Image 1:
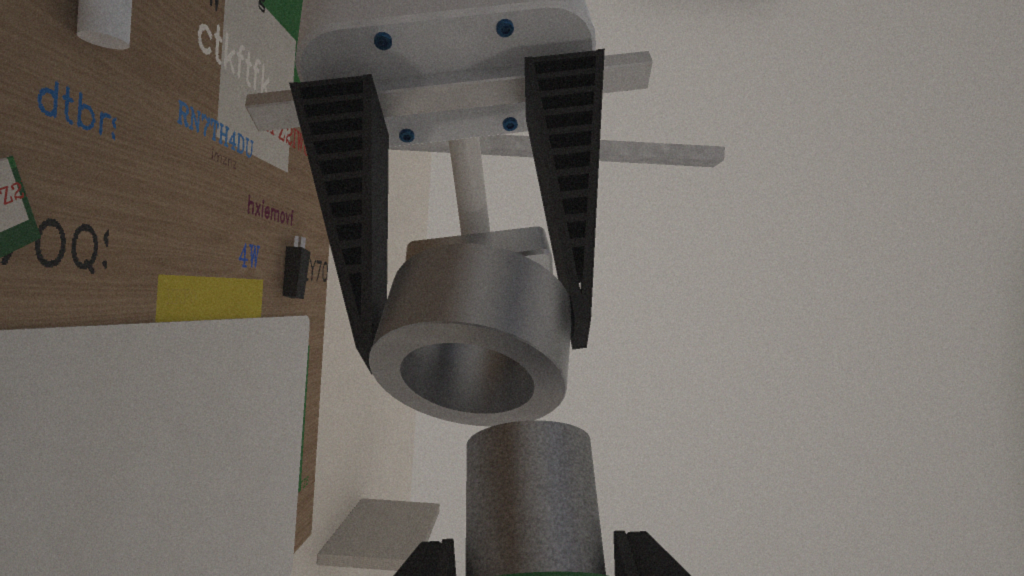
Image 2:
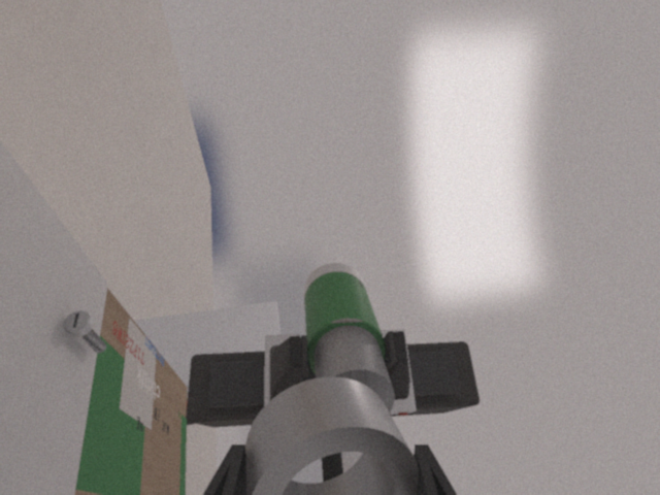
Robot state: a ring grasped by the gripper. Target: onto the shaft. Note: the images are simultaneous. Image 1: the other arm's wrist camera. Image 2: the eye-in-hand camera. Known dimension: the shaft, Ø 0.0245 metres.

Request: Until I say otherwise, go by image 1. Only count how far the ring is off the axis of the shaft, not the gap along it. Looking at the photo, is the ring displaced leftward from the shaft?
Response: Yes
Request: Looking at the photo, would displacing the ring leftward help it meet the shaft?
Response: No
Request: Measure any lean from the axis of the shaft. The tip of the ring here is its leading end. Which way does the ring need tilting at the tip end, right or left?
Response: Right
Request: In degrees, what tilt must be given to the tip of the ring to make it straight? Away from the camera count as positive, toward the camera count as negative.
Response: +4°
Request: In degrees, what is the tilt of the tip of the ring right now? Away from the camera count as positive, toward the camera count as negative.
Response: -4°
